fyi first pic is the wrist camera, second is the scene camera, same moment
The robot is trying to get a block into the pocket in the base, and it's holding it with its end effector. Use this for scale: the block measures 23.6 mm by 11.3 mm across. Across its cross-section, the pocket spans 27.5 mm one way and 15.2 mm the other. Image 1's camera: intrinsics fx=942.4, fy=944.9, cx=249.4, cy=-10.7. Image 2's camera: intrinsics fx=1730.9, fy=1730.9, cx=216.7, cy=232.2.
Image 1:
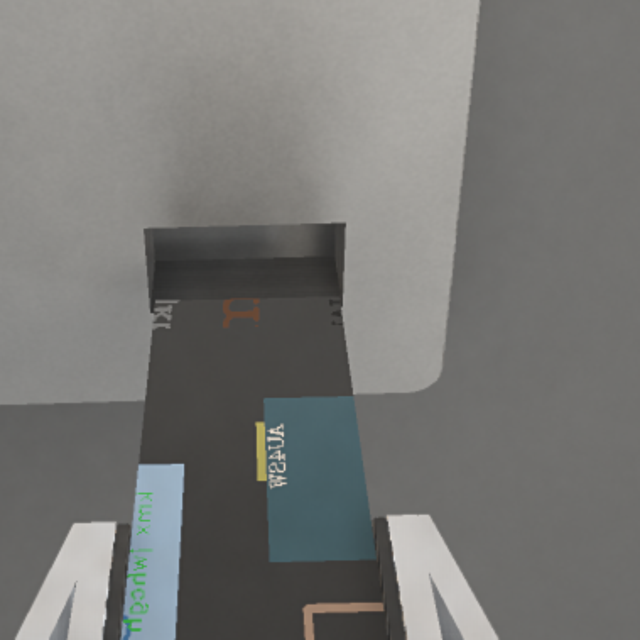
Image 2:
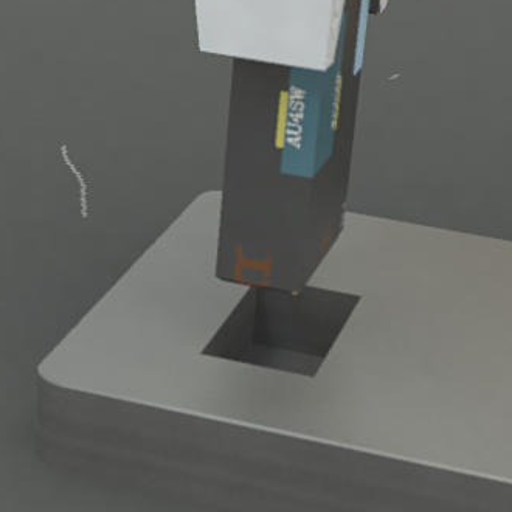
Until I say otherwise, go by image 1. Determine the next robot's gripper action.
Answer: It's lined up and straight, so guide it straight in.
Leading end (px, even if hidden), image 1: [248, 327]
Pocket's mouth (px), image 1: [245, 268]
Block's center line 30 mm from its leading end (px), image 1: [252, 549]
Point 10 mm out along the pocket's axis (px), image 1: [247, 322]
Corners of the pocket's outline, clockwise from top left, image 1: [143, 228], [345, 222], [342, 307], [150, 313]
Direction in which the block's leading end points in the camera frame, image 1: [-0.02, -0.43, 0.90]
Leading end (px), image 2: [281, 258]
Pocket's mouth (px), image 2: [284, 323]
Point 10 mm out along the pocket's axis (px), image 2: [291, 255]
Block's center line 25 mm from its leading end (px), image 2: [298, 77]
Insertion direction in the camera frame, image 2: [-0.07, 0.92, 0.38]
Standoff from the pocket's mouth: 9 mm
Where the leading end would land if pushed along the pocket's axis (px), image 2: [274, 322]
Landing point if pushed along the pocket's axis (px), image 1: [246, 276]
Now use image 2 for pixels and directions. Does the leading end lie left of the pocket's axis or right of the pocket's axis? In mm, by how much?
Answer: Left, 1 mm
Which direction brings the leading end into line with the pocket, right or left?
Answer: Right
